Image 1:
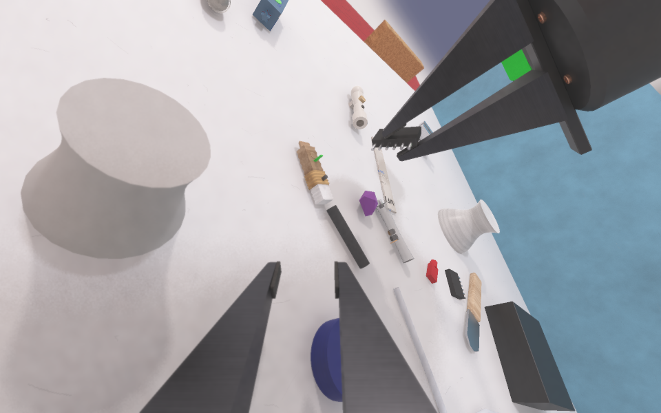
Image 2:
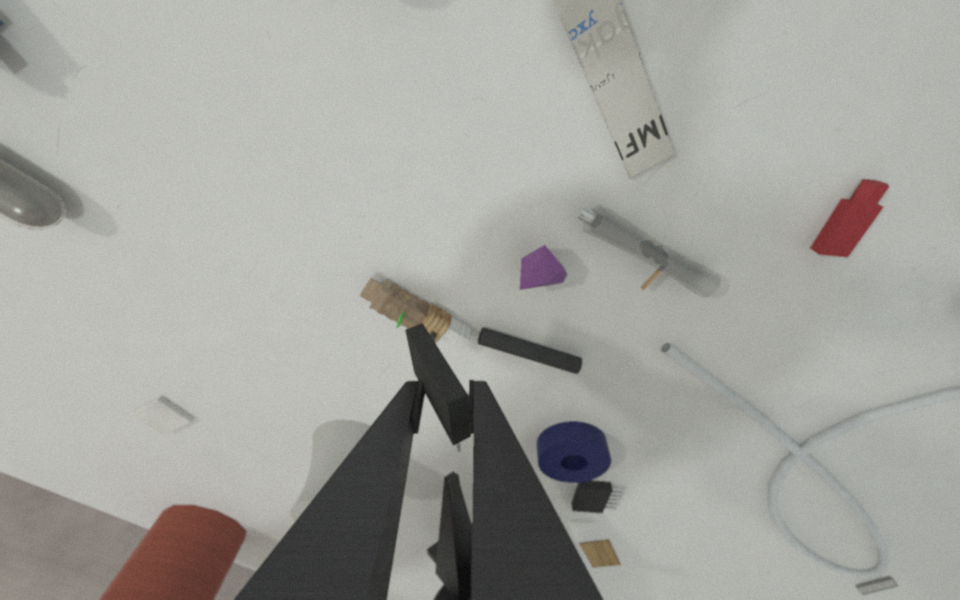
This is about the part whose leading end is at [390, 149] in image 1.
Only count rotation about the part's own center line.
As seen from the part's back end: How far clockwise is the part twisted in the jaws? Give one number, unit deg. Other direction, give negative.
-28
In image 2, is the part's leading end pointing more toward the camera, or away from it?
Away
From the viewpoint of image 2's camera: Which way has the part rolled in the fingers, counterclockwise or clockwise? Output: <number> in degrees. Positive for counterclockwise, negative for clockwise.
28
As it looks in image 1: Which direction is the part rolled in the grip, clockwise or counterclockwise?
Clockwise
